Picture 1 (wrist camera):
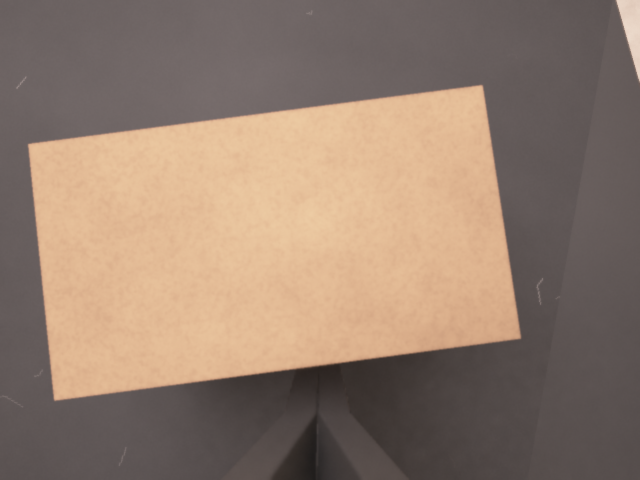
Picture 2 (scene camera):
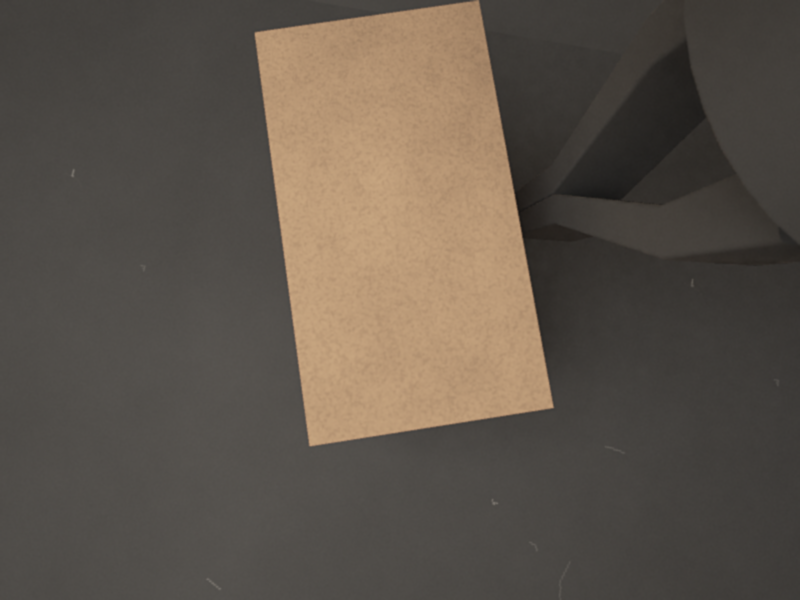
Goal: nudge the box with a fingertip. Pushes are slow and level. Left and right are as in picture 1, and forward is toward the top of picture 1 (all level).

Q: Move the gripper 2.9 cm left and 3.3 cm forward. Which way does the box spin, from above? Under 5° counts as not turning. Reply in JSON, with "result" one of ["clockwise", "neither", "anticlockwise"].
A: {"result": "clockwise"}

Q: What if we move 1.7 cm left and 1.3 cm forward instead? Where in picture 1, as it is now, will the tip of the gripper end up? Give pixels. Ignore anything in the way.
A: [261, 353]

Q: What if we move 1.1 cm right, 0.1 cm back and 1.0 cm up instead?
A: [356, 408]

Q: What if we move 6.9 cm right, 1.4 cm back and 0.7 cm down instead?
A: [540, 437]
